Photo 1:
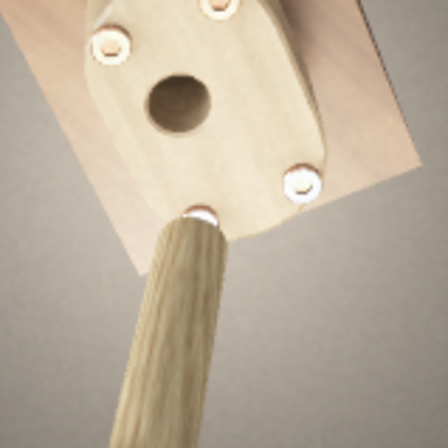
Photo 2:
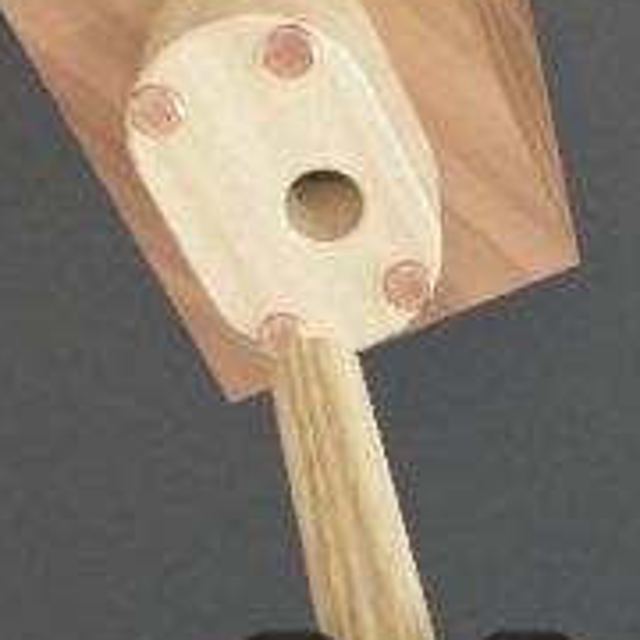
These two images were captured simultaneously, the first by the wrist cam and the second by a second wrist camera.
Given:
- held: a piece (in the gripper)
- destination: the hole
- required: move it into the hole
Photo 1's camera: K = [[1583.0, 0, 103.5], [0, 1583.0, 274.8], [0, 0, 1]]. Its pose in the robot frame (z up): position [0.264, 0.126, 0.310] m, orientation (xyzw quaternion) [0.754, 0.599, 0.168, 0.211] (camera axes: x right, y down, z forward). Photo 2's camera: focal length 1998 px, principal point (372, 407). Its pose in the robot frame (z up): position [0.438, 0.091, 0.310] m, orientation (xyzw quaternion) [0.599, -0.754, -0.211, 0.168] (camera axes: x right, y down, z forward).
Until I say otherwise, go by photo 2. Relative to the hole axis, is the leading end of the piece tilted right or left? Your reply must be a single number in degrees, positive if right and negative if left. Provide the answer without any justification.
-8
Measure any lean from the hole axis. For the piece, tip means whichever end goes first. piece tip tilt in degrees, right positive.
-8
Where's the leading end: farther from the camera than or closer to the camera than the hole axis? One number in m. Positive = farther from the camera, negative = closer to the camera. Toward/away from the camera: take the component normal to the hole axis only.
-0.001
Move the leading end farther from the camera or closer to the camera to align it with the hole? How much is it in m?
farther, 0.001 m
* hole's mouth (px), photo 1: (179, 105)
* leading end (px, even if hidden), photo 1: (192, 244)
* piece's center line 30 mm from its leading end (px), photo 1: (162, 400)
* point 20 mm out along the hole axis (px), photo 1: (186, 177)
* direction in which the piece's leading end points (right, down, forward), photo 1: [0.14, -0.51, 0.85]
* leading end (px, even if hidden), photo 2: (314, 372)
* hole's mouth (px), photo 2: (323, 208)
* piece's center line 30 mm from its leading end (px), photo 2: (361, 572)
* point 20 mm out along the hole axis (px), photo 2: (318, 299)
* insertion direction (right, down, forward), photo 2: [0.00, -0.52, 0.85]
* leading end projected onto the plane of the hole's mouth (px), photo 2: (323, 202)
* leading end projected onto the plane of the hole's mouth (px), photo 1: (179, 110)
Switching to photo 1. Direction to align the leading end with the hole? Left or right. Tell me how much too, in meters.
0.000 m
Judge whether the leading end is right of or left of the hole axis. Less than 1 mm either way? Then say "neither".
neither
